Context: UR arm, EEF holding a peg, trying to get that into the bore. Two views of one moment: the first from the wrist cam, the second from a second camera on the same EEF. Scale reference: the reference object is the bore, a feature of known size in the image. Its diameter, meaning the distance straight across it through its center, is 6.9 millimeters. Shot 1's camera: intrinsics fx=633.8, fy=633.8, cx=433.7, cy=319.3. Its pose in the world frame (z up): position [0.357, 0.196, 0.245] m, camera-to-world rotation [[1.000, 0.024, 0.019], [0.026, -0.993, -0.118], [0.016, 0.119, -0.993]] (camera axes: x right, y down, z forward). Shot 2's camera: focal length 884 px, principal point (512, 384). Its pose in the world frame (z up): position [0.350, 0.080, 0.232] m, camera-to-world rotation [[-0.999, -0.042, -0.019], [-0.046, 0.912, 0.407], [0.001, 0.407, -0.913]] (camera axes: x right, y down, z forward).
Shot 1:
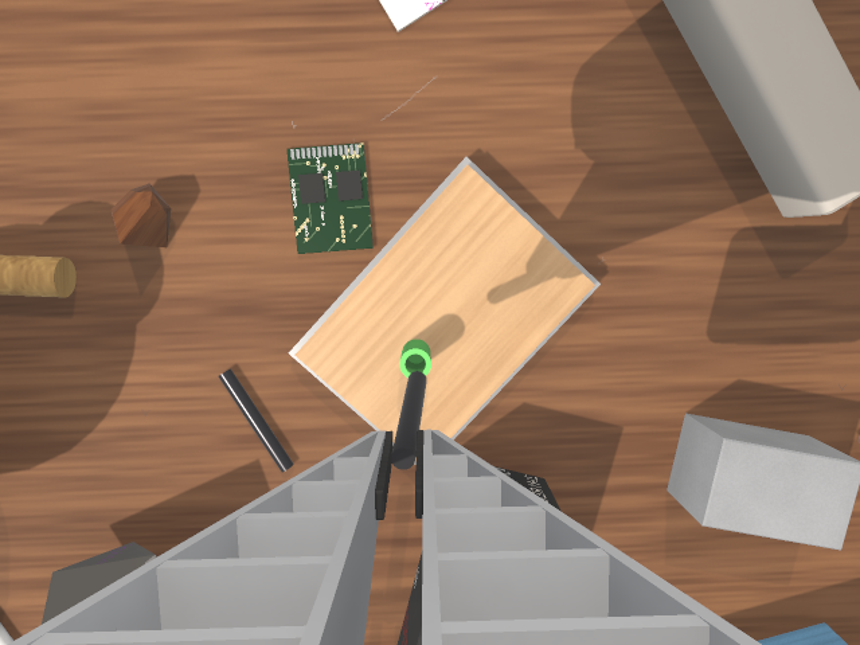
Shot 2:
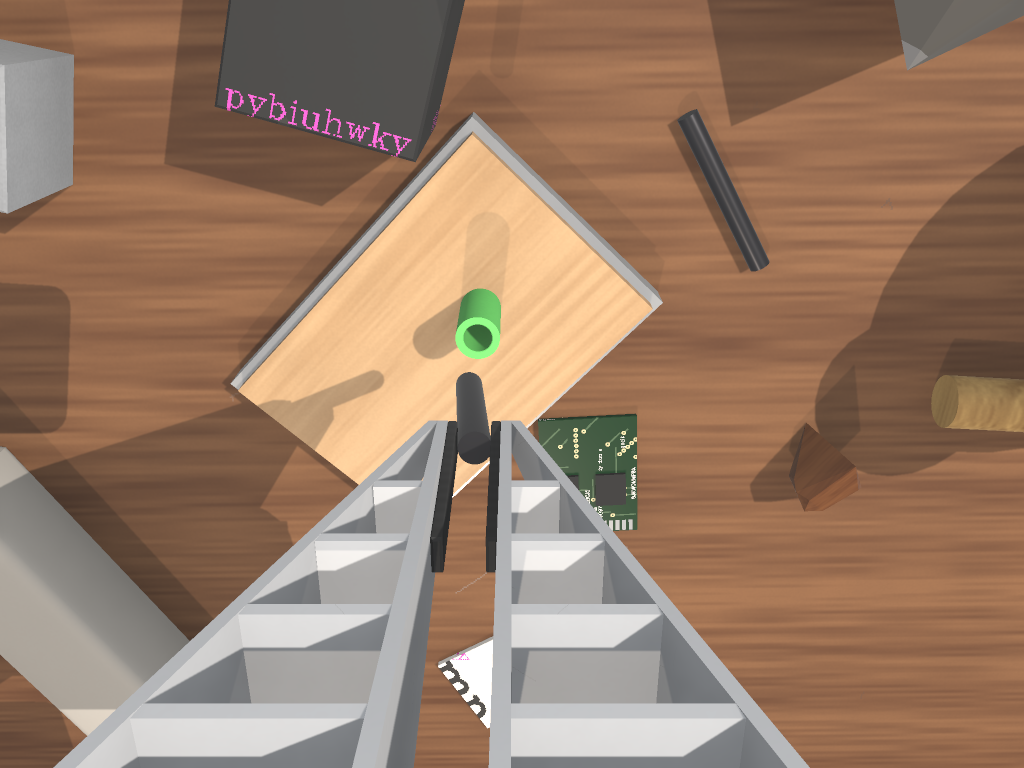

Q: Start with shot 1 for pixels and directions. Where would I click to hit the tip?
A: (417, 379)
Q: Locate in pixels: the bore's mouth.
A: (415, 364)
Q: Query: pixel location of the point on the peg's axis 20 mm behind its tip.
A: (411, 410)
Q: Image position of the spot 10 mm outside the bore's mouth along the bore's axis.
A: (415, 370)
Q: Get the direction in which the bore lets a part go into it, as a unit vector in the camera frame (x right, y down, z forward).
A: [-0.02, -0.12, 0.99]
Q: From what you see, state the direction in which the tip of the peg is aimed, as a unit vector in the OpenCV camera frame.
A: [0.05, -0.31, 0.95]
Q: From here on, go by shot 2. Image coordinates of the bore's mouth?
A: (477, 338)
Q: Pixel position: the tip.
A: (469, 384)
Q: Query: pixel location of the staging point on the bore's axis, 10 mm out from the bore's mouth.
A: (476, 354)
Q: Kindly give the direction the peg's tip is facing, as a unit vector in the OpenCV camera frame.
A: [-0.07, -0.22, 0.97]
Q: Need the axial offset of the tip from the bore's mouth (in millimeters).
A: 26
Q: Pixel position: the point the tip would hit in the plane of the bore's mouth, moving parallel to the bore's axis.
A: (473, 339)
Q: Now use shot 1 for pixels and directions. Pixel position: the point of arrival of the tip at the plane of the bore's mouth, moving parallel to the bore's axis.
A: (418, 363)
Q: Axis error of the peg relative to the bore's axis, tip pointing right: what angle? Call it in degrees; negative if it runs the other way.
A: +3.6
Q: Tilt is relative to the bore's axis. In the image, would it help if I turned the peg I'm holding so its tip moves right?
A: No
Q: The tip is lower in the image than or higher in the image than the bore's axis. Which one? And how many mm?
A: 0 mm
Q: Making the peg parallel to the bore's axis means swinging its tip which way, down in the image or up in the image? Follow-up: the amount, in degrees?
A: 11.1° down
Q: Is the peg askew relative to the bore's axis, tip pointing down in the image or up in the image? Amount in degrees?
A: 11.1° up
